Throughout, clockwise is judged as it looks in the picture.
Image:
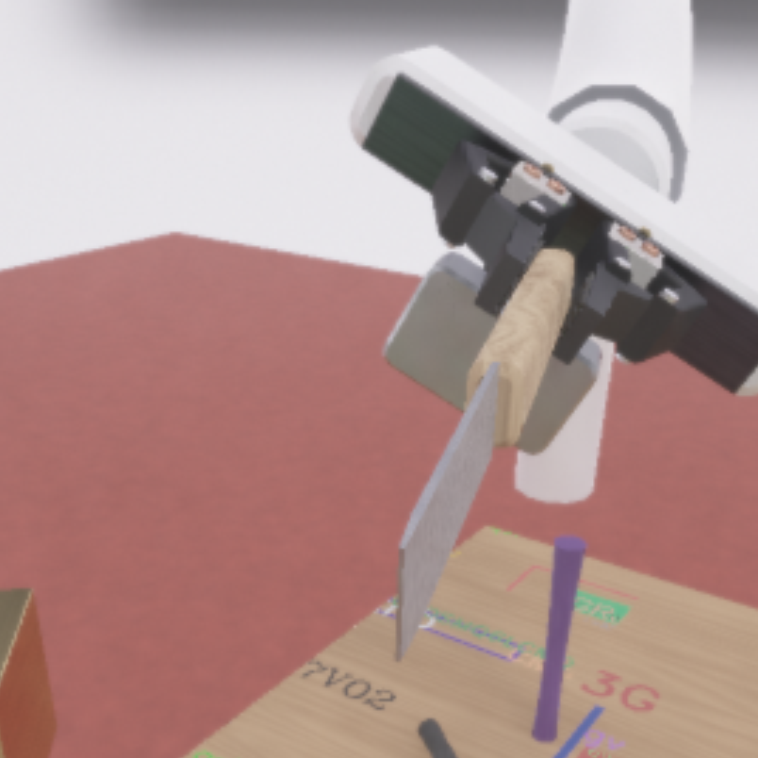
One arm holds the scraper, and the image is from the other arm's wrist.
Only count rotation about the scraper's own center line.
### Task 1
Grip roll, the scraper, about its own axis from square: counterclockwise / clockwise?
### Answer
counterclockwise

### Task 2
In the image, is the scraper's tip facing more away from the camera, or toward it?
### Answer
toward
